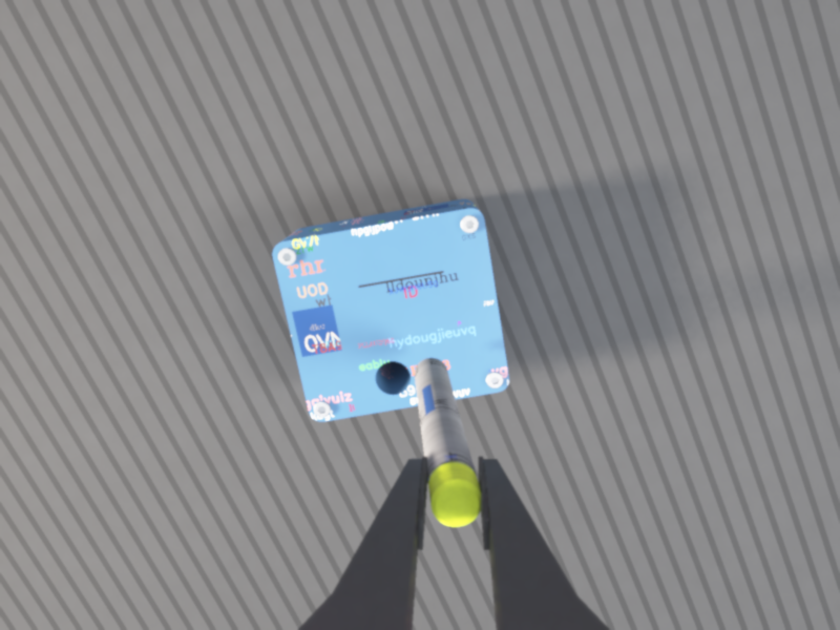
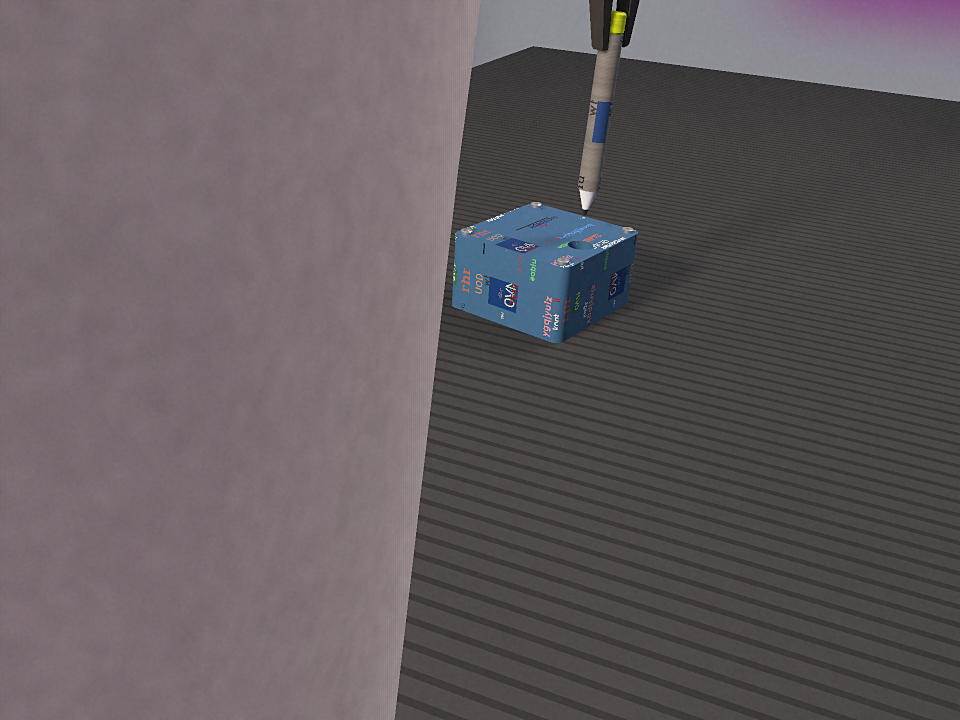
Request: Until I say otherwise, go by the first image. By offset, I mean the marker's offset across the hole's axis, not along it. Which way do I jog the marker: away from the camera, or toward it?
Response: away
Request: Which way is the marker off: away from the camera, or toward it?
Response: toward
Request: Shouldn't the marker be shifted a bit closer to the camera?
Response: No
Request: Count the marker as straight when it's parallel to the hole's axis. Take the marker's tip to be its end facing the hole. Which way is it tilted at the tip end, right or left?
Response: left
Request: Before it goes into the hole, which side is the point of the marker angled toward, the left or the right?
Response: It's angled toward the left.
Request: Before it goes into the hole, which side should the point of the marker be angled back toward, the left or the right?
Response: It should be angled back toward the right.
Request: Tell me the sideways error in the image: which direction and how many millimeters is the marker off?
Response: Right, 12.8 mm
